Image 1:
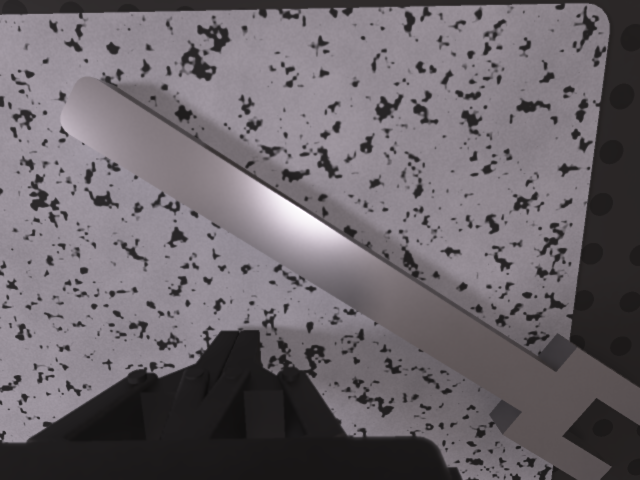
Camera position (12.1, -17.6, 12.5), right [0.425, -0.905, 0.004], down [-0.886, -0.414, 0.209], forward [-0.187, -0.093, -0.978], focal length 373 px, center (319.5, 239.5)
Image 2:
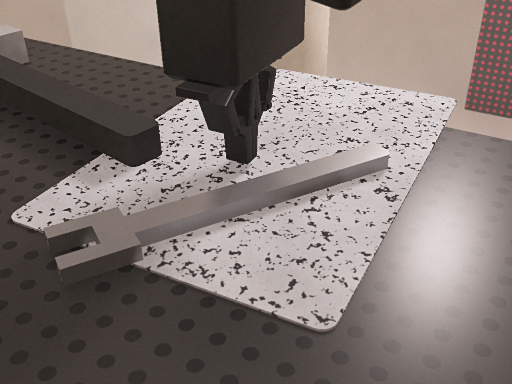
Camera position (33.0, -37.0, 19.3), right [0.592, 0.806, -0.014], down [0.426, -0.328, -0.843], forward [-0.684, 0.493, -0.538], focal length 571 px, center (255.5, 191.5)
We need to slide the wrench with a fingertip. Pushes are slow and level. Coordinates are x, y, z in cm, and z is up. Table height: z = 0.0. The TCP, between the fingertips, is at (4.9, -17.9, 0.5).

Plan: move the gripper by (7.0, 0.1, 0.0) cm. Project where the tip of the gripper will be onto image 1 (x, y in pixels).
(323, 169)

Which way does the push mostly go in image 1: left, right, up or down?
up

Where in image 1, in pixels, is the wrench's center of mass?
(400, 301)

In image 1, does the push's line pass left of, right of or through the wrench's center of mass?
Left of it

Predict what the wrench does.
It slides, and turns clockwise by about 20° (seen from above).

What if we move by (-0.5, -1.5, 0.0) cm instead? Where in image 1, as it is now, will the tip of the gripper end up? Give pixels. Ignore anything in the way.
(274, 380)

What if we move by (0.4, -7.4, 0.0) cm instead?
(431, 420)

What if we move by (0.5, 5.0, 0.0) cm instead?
(109, 281)

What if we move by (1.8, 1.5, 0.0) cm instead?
(219, 291)
